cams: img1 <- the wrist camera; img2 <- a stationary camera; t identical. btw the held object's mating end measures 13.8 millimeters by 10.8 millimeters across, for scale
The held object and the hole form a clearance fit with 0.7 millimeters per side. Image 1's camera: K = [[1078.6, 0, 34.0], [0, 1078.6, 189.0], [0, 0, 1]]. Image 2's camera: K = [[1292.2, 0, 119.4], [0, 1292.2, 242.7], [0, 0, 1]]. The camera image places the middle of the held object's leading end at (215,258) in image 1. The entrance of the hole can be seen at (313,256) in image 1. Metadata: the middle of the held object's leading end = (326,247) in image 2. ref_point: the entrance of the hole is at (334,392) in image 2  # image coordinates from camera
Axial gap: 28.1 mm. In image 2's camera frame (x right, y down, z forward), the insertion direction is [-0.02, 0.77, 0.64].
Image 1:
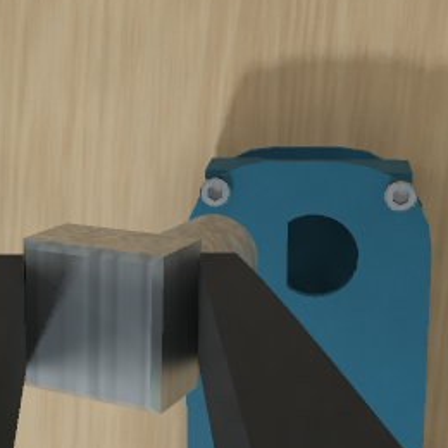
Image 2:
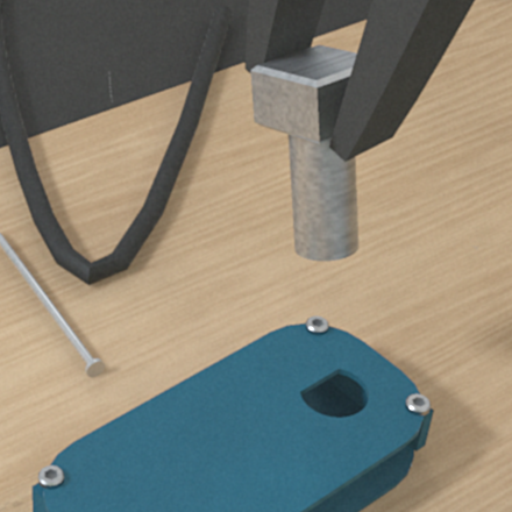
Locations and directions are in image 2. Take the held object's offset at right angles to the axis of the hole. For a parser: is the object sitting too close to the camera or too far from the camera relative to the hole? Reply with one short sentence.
It is too far from the camera.
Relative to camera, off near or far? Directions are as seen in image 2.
Far
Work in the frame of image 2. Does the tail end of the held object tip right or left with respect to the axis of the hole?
Left
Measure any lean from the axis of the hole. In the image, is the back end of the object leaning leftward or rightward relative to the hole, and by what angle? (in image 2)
Leftward, 10°
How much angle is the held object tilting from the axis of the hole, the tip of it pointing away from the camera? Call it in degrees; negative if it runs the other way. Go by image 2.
-13
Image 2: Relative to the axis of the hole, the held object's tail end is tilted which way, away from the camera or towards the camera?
Away
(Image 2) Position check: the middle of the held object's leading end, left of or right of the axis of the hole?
Left
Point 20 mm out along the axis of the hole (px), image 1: (312,291)
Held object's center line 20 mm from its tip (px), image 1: (160,287)
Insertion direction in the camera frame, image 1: [0.26, -0.22, 0.94]
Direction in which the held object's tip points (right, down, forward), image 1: [0.52, -0.15, 0.84]
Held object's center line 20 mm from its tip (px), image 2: (322,160)
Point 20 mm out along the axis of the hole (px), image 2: (345,325)
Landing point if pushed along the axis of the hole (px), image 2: (312,341)
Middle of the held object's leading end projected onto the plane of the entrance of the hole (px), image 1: (231,213)
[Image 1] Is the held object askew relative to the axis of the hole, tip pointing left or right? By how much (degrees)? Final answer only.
17° right
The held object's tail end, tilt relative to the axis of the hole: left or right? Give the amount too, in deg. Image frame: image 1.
17° left
